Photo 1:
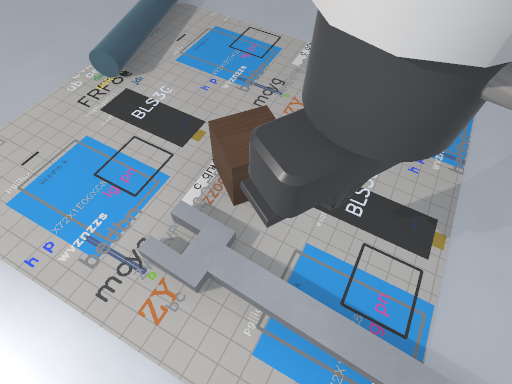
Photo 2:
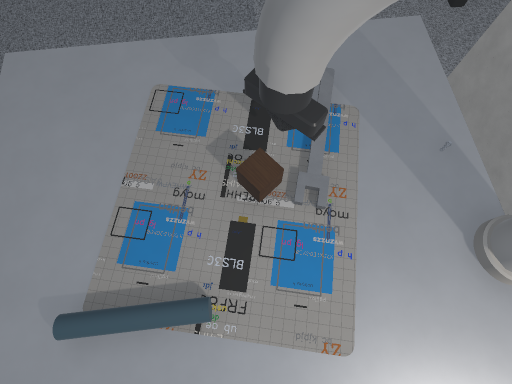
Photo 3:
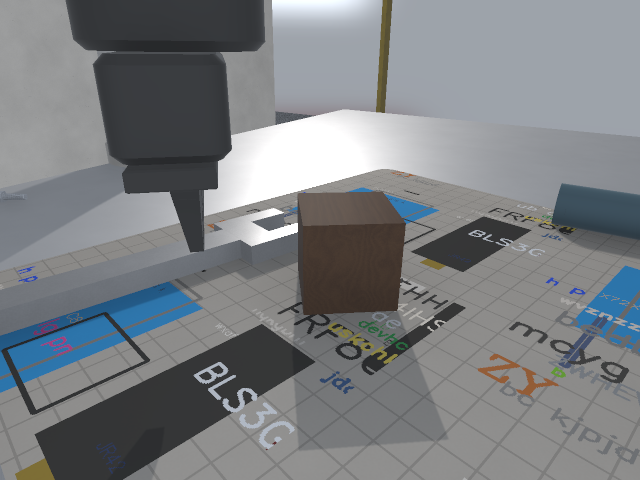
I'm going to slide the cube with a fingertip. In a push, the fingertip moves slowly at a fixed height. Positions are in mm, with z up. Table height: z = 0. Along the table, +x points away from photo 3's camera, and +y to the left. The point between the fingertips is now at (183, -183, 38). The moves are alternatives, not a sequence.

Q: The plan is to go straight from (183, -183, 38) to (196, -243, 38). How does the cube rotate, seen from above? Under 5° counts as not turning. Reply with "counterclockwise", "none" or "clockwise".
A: counterclockwise

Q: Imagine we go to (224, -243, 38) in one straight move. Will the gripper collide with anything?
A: Yes

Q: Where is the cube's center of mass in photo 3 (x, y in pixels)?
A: (345, 249)

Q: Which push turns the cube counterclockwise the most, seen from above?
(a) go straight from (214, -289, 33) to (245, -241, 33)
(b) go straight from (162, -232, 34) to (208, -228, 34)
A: (a)

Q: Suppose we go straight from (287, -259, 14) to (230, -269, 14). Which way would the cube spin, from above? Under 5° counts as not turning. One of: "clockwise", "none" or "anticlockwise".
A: clockwise

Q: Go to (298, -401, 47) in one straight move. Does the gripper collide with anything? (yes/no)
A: yes
